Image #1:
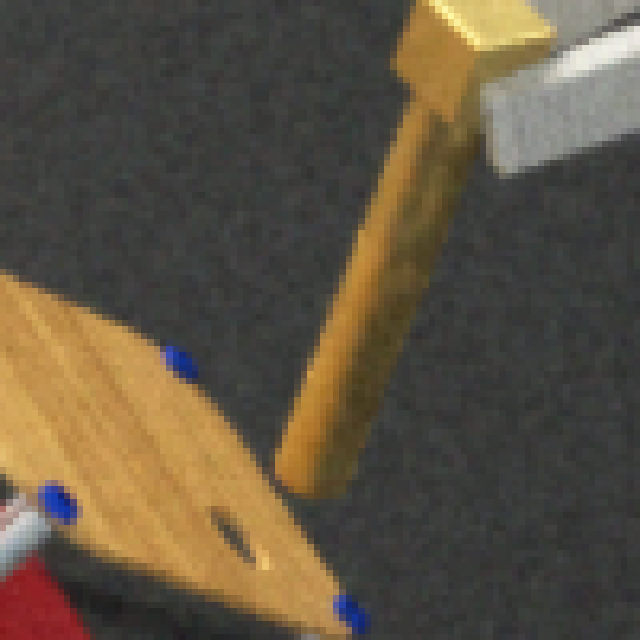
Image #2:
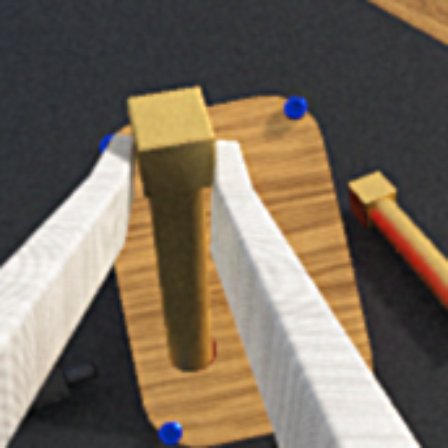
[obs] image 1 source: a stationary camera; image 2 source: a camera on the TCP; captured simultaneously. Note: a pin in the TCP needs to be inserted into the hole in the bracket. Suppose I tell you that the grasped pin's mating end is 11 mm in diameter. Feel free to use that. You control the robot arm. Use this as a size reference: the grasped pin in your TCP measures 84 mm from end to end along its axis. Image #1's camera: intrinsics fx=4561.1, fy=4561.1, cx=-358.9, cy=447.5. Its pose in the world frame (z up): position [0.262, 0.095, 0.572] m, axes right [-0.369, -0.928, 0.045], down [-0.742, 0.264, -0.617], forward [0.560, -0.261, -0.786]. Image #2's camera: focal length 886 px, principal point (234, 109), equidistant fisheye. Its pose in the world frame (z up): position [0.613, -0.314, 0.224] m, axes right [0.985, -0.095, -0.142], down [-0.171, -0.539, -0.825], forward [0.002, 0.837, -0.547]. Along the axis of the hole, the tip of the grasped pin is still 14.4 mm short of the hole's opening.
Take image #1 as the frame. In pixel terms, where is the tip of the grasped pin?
(311, 473)
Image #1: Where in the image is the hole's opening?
(238, 537)
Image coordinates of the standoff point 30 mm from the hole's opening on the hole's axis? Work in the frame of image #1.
(388, 401)
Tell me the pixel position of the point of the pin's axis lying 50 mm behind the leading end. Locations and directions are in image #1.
(414, 205)
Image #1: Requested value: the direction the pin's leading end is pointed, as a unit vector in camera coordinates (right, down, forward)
[-0.19, 0.74, 0.65]
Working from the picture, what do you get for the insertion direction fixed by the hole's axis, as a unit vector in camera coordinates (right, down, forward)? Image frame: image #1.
[-0.67, 0.65, 0.35]
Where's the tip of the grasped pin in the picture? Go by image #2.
(190, 354)
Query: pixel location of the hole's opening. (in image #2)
(192, 349)
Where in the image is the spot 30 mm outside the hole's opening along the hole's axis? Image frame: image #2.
(187, 356)
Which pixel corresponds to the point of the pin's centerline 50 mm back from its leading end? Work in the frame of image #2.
(179, 232)
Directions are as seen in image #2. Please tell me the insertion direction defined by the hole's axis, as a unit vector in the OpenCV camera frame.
[-0.01, 0.21, 0.98]
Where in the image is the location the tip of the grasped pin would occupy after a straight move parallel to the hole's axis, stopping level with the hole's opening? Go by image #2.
(192, 350)
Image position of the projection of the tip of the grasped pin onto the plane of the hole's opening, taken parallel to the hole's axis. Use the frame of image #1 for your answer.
(240, 538)
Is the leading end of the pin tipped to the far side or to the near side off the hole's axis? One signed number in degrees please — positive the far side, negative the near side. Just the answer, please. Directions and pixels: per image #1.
+26.7
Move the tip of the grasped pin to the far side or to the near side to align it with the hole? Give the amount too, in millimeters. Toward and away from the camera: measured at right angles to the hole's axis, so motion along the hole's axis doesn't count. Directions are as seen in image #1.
near side, 0.3 mm
